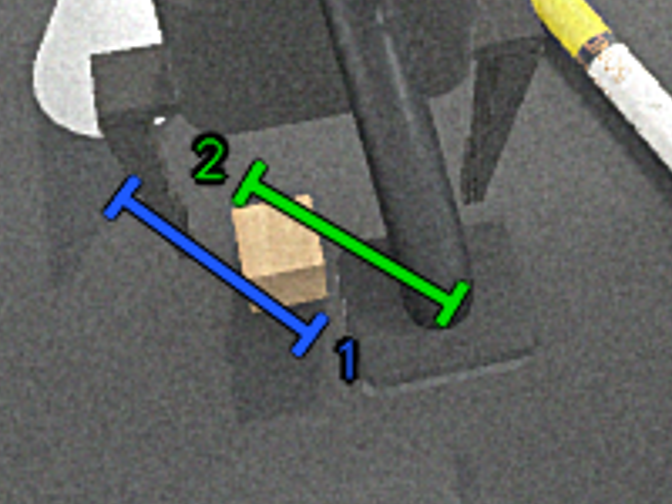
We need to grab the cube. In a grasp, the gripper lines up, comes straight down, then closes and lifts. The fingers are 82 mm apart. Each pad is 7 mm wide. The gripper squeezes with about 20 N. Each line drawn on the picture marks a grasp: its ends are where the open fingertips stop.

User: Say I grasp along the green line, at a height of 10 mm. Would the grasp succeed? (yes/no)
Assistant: no
